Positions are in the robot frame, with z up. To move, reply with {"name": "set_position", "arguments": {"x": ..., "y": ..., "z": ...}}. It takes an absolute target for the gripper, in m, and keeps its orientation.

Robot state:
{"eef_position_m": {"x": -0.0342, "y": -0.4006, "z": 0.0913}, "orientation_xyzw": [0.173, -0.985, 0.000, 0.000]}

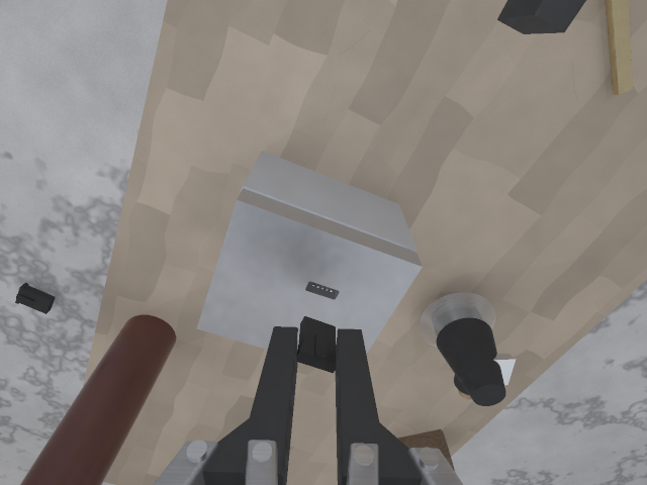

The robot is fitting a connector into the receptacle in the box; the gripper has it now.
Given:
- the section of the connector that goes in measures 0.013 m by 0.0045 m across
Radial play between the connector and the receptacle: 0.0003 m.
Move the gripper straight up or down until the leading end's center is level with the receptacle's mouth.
{"name": "set_position", "arguments": {"x": -0.0342, "y": -0.4006, "z": 0.0751}}

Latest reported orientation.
[0.173, -0.985, 0.000, 0.000]

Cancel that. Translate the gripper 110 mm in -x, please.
{"name": "set_position", "arguments": {"x": -0.1442, "y": -0.4006, "z": 0.0913}}
